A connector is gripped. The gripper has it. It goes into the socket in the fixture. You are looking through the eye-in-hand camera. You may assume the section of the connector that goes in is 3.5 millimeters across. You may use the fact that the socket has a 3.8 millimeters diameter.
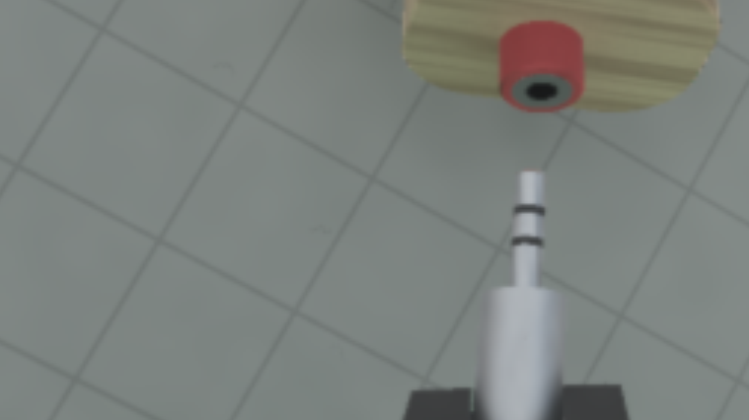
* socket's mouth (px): (541, 91)
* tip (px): (531, 171)
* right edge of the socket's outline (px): (558, 90)
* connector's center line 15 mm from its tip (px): (523, 306)
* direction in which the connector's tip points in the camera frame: [0.02, -0.91, 0.41]
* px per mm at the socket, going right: 8.8
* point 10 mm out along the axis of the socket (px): (543, 165)
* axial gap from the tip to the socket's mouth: 10.5 mm
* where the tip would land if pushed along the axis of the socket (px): (530, 93)
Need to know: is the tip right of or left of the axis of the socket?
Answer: left
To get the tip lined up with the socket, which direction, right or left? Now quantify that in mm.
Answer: 1.3 mm right
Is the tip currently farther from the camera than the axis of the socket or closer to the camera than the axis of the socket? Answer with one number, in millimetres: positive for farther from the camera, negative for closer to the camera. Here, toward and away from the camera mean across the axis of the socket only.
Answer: 0.5
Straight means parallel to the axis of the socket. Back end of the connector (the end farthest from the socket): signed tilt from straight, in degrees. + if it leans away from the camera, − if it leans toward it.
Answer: 14°
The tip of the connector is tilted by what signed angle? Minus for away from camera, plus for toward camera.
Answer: +14°
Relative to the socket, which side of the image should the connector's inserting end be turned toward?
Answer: Left
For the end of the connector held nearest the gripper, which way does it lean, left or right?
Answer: left
